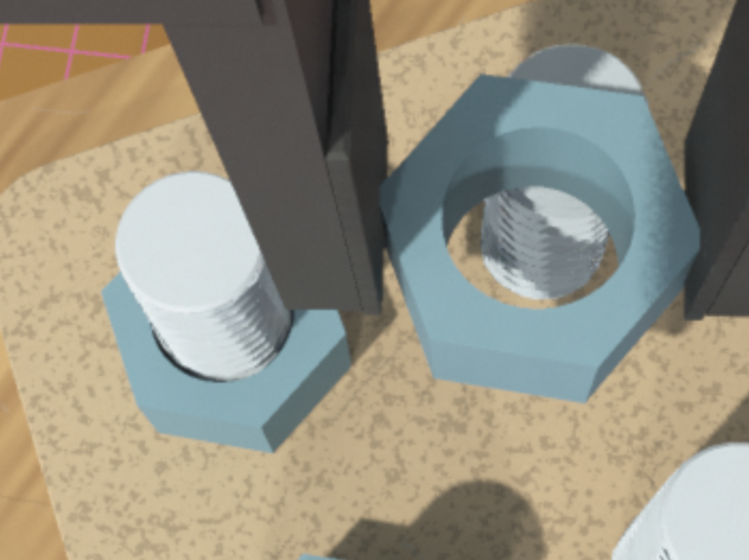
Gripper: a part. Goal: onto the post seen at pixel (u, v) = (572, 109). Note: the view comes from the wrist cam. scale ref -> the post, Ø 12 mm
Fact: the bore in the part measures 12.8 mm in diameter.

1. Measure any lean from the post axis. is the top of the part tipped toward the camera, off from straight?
yes
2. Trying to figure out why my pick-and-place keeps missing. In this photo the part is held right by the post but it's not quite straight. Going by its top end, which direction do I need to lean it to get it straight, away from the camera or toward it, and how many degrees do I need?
Away from the camera, 2°
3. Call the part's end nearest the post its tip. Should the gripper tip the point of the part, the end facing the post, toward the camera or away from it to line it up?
Toward the camera
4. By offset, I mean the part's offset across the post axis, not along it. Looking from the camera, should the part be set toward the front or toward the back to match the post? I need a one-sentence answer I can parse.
It should be set toward the back.
